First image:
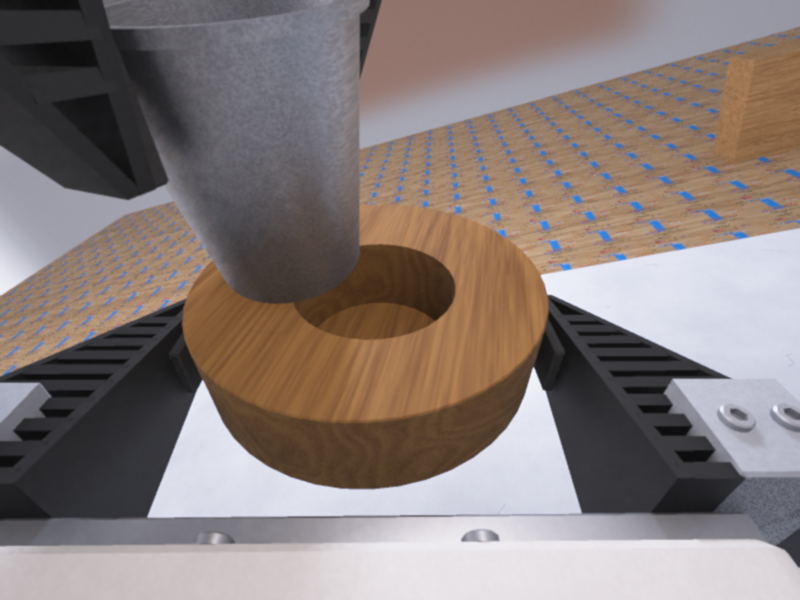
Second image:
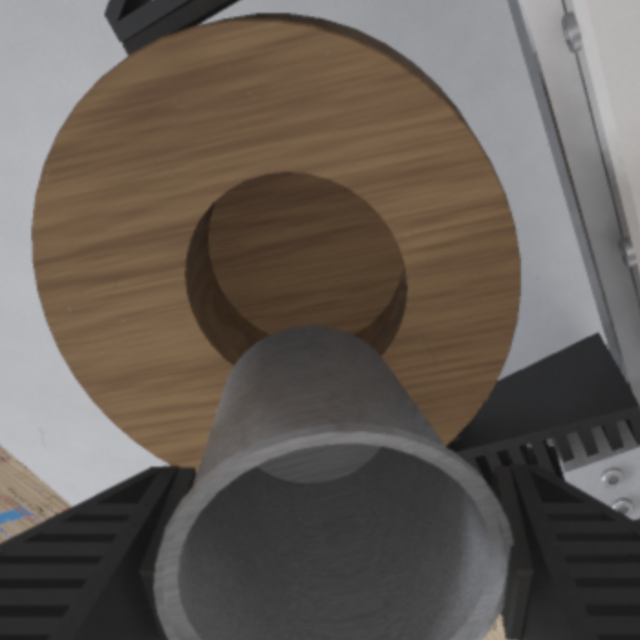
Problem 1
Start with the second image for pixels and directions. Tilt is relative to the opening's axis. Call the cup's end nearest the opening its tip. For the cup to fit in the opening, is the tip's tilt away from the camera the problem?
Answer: Yes
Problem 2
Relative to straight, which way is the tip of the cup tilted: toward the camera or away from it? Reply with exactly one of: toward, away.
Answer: away
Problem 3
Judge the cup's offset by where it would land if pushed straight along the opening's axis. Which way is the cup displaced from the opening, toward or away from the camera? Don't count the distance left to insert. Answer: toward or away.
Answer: away
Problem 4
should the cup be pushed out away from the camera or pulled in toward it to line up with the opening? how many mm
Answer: pulled in toward the camera, 19.9 mm
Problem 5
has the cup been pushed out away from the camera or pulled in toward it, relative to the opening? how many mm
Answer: pushed out away from the camera, 19.9 mm
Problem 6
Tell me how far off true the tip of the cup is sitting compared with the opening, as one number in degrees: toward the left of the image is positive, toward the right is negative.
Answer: 8°
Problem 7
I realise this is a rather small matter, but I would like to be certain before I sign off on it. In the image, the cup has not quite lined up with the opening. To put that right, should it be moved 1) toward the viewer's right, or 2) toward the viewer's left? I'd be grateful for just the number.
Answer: 2
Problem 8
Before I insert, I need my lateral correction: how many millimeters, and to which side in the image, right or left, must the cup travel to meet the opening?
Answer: 6.6 mm, left
